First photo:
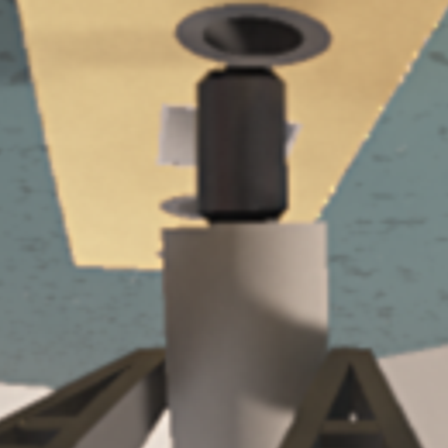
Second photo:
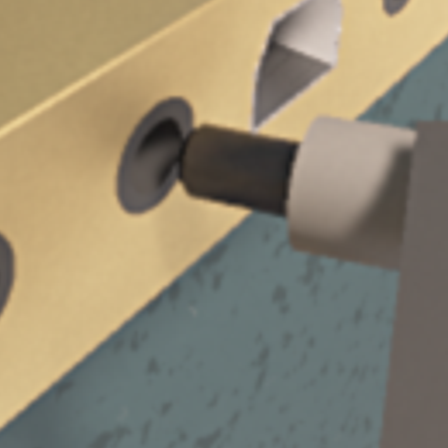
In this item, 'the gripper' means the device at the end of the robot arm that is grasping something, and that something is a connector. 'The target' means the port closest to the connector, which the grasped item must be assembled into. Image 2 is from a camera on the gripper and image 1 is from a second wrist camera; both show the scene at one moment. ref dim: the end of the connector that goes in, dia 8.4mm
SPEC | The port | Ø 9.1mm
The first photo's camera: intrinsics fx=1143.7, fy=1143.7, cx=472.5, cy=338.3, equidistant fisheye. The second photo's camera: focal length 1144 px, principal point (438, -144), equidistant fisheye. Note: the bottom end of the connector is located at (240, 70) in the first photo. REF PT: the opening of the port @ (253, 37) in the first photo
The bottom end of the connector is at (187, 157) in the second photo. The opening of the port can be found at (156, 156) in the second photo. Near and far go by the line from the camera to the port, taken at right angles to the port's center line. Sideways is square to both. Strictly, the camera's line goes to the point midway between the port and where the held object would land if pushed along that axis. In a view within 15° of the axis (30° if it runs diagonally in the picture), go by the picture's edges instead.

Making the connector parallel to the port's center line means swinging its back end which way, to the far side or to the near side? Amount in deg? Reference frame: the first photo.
14° to the near side

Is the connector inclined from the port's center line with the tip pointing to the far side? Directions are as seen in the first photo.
no

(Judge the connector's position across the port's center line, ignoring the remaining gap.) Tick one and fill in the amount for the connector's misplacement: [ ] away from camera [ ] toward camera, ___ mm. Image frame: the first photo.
Away from camera, 2.7 mm

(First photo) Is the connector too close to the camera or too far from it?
Too far

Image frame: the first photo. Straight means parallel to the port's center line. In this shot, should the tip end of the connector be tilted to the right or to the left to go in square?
It should be tilted to the right.
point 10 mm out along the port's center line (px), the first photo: (246, 143)
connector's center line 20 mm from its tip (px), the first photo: (245, 292)
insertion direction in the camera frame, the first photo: [0.00, -0.99, 0.16]
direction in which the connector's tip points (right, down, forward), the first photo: [-0.02, -1.00, -0.09]
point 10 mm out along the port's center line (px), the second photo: (233, 193)
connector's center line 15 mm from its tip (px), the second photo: (319, 184)
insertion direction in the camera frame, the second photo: [-0.89, -0.27, 0.36]
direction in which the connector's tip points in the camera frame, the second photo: [-0.98, -0.12, 0.19]
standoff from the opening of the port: 0.21 cm
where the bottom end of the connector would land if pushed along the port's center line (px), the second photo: (172, 150)
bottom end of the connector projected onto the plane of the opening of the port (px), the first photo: (242, 48)

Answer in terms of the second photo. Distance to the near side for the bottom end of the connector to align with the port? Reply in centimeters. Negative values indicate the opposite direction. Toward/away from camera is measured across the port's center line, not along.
0.25
